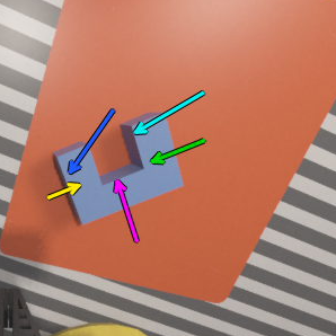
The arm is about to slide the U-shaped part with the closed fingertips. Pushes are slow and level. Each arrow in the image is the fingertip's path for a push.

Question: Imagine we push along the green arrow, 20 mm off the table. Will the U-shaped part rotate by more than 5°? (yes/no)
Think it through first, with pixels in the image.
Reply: The push goes from (203, 140) to (152, 161).
In the image, it goes mostly left.
The center of mass is at (117, 172).
The push's line passes through the center of mass.
Pushing left, through the center of mass, slides it with almost no turn.
Answer: no
